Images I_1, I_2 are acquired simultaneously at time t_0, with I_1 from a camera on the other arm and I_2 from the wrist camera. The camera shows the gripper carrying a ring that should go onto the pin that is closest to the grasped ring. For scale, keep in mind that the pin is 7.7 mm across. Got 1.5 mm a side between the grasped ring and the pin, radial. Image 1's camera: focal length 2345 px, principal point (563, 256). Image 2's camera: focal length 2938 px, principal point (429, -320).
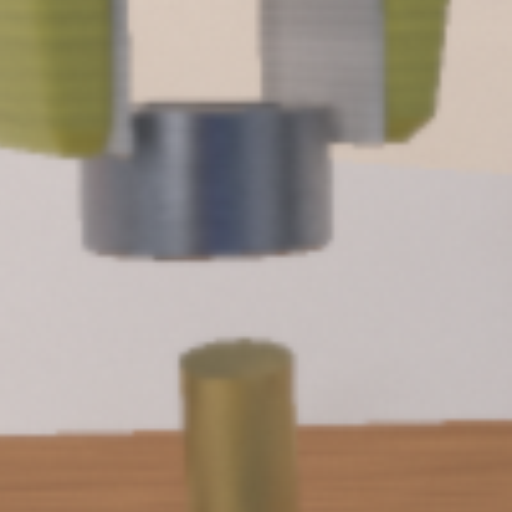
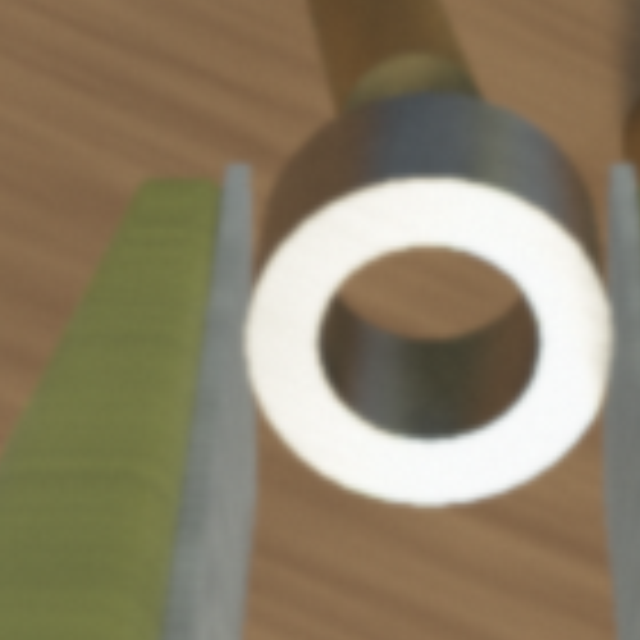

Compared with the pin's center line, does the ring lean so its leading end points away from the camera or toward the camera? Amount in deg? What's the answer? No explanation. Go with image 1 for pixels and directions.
Toward, 12°

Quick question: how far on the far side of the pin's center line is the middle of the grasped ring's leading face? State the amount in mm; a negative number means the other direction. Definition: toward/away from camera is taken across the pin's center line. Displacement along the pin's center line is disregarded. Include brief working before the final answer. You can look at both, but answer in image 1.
Image 1: leading end at (208, 246), pin at (236, 359)
Image 2: leading end at (429, 243), pin at (415, 127)
Let g be the gap along the axis, d the offset away from image 1's camera, and s the offset to the right in image 1
s ≈ -1.5 mm
In image 1 it looks 7.8 mm out along the axis: 0.94 g + 0.35 d = 7.8
In image 2 it looks -1.2 mm across the axis (right is positive): -0.66 d - 0.75 s = -1.2
Solving: g = 7.0 mm, d = 3.5 mm
So: 3.5

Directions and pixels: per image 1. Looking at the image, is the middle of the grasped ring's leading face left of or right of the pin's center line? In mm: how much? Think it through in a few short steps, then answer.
Leading end at (208, 246), pin at (236, 359)
Gap along the axis ≈ 6.9 mm
Pushed straight on, it lands at (213, 341)
Its miss has a component of 22.2 px left
Scale that way ≈ 14.81 px/mm
Offset = 22.2 / 14.81 = 1.5 mm
So: Left, 1.5 mm
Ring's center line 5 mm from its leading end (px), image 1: (206, 172)
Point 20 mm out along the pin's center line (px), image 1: (222, 70)
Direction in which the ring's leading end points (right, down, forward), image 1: [0.01, 0.99, 0.12]
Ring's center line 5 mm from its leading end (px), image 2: (429, 294)
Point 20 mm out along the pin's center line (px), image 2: (460, 255)
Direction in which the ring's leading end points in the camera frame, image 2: [0.00, -0.31, 0.95]
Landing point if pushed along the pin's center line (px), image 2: (415, 199)

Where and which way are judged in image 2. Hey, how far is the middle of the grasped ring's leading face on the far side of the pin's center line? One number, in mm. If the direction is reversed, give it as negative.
3.7
